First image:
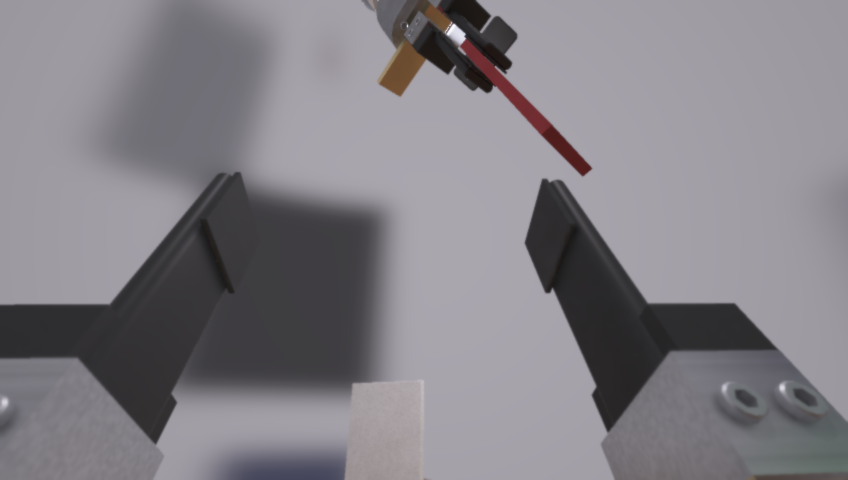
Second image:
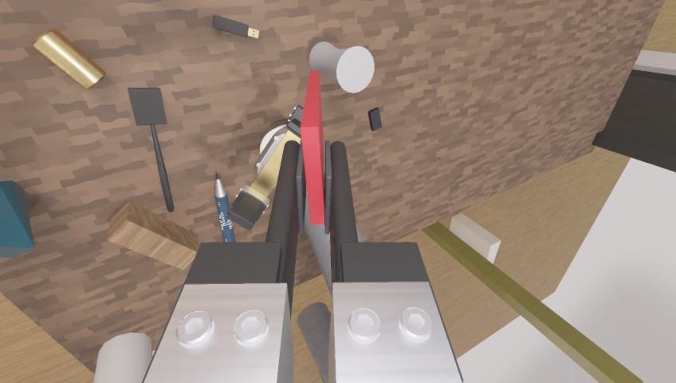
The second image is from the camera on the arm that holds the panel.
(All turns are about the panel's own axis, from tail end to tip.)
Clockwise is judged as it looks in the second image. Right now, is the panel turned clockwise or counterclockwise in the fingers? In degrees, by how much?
Counterclockwise, 4°
